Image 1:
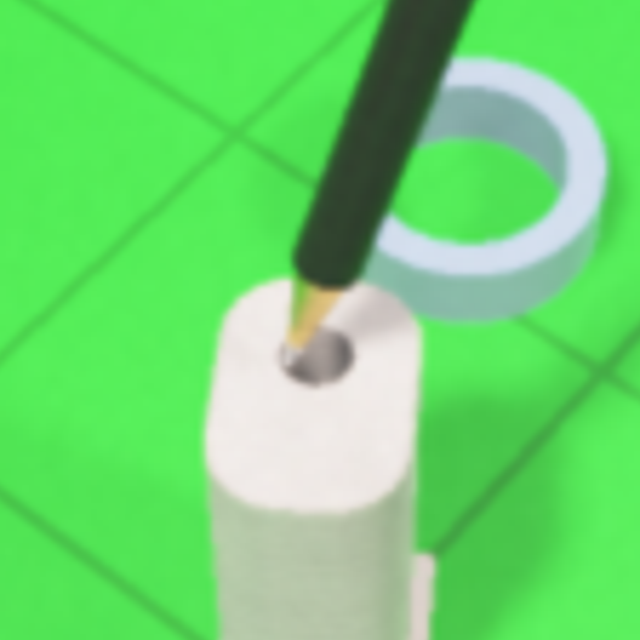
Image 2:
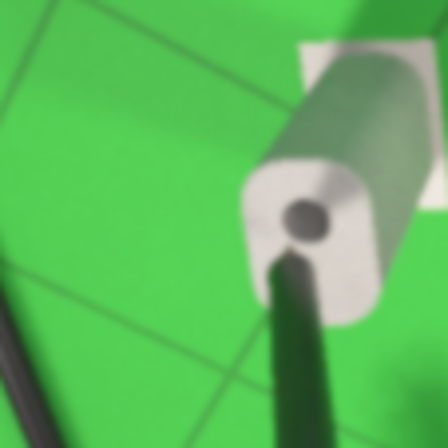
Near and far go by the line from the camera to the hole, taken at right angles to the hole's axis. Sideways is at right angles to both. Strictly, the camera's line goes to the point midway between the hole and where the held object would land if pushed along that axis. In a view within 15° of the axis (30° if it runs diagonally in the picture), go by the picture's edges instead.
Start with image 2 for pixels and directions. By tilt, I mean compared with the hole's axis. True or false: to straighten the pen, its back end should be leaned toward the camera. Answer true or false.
false
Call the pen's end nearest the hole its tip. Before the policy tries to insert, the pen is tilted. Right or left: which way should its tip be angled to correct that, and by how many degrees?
Right, 10 degrees
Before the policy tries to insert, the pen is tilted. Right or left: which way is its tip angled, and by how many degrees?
Left, 10 degrees
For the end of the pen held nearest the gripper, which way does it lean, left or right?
right
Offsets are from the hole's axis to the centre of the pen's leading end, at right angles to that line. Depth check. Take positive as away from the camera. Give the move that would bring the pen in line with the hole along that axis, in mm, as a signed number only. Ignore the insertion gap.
-4.0
